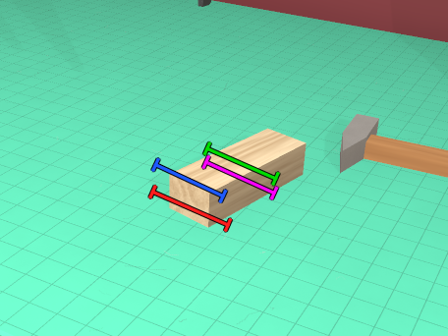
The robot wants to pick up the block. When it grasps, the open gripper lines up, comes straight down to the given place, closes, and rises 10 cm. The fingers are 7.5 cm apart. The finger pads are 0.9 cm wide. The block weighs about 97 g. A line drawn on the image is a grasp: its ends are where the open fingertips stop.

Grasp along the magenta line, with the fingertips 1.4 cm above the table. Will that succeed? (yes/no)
yes
